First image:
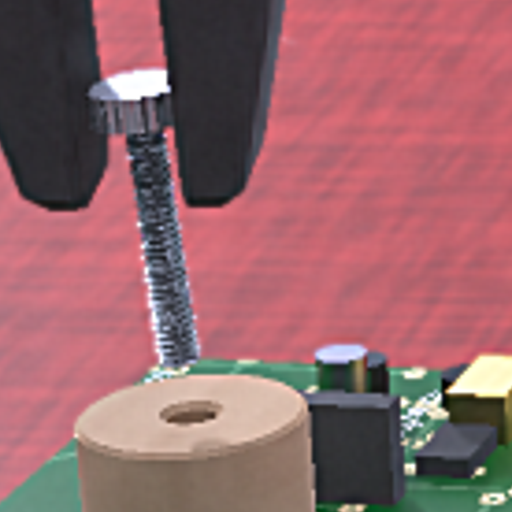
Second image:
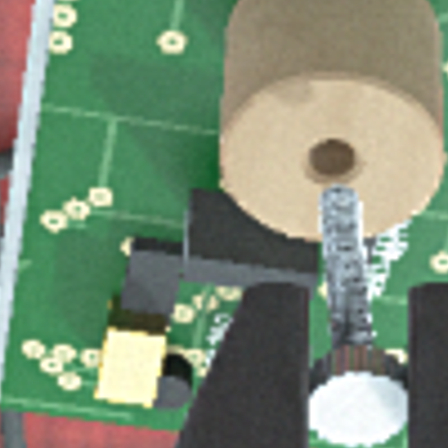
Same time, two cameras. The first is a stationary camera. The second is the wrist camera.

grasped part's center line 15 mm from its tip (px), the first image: (149, 165)
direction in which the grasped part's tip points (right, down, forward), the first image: [0.08, 0.96, 0.27]

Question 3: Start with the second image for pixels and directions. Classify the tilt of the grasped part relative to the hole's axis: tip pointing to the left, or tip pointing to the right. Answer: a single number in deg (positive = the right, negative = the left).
-4
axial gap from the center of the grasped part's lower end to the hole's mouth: 3.9 mm

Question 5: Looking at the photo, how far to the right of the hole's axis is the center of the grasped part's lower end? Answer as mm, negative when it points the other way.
0.5
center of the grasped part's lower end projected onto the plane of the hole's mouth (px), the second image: (339, 163)
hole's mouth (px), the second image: (332, 162)

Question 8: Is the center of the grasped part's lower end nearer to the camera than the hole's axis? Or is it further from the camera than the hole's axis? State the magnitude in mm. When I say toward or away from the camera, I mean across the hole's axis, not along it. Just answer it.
0.0 mm
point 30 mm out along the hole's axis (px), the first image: (159, 14)
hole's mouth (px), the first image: (191, 412)
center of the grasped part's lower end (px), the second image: (338, 198)
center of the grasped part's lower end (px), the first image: (180, 362)
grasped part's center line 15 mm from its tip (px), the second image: (352, 346)
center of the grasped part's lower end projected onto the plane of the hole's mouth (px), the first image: (184, 412)

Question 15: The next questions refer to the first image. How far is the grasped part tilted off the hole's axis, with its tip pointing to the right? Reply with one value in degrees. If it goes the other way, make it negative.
4

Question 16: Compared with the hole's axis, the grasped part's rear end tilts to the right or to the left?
left
